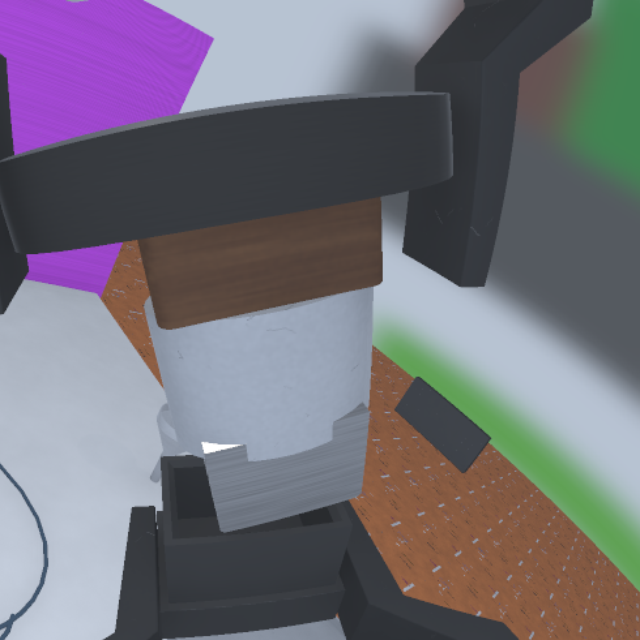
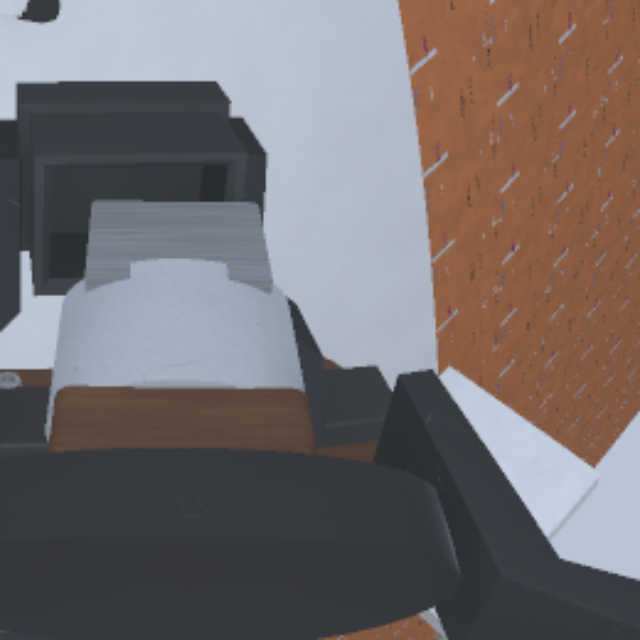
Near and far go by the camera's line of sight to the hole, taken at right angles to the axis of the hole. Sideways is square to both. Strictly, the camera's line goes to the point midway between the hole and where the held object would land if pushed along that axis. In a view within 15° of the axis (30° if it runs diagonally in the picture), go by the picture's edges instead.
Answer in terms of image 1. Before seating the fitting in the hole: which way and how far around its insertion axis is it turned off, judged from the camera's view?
counterclockwise 3°

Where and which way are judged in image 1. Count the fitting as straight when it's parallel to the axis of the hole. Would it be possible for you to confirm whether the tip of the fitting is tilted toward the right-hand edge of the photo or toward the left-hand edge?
It is tilted toward the right-hand edge.

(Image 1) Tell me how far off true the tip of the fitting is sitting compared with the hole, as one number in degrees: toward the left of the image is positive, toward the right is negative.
-7°

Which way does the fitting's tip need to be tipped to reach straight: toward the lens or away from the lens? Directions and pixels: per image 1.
Toward the lens, by 8°.

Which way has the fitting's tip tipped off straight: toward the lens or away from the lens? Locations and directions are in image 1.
Away from the lens, by 8°.

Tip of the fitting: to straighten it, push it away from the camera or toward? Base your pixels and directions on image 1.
Toward

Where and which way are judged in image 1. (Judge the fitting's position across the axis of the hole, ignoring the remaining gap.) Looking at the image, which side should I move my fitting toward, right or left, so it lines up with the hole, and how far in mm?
Left, 5 mm
